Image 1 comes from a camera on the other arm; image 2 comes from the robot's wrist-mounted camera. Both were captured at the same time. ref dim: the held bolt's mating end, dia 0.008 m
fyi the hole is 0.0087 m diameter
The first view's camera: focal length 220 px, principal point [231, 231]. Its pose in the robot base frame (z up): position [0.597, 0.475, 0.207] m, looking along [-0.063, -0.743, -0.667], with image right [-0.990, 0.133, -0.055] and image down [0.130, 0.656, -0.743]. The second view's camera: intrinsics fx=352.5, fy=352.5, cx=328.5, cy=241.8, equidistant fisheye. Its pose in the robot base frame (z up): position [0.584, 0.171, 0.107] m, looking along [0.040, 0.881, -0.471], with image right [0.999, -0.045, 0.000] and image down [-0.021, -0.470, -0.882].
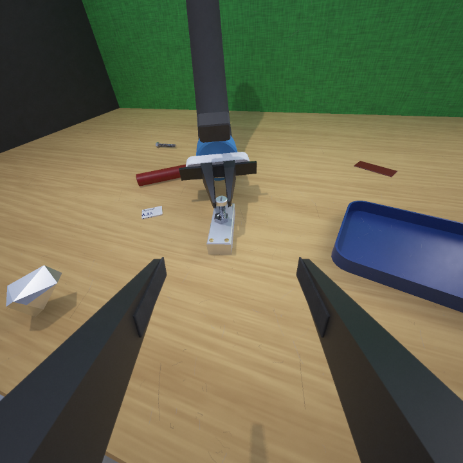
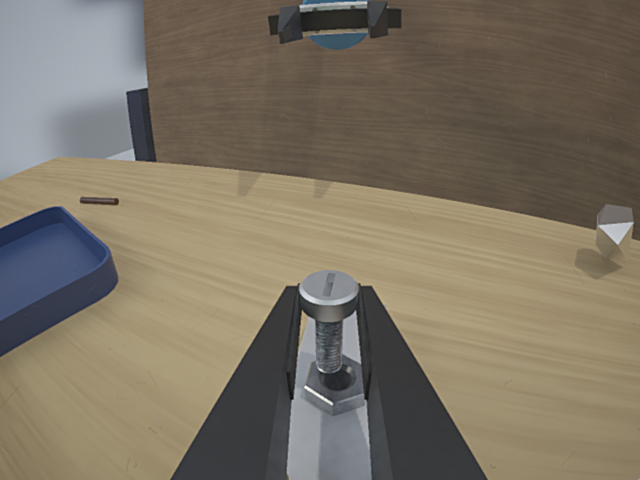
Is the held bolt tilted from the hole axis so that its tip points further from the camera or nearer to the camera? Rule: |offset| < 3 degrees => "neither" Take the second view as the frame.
neither
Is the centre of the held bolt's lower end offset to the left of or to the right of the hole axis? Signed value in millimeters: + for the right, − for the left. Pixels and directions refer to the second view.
-2.6
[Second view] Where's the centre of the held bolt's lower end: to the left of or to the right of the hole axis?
left
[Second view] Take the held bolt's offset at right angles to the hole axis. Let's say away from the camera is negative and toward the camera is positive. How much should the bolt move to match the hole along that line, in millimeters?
+4.9 mm
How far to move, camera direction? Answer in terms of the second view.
4.9 mm toward the camera.
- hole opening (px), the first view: [221, 216]
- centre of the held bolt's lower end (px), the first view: [223, 218]
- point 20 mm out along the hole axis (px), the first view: [219, 203]
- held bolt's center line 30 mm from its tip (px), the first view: [221, 199]
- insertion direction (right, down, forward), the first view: [0.05, 0.74, 0.67]
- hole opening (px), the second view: [337, 376]
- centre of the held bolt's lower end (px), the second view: [329, 364]
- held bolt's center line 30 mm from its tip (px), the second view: [329, 284]
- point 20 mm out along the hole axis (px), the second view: [338, 327]
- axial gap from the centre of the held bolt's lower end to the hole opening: 0.1 mm
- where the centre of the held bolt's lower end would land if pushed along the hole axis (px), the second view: [329, 364]
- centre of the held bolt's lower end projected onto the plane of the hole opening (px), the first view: [223, 218]
